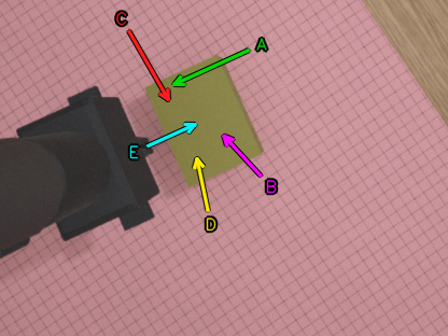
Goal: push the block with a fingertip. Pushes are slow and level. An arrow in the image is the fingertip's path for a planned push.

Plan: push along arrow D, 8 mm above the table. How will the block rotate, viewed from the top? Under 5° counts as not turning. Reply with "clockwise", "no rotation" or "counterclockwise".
clockwise
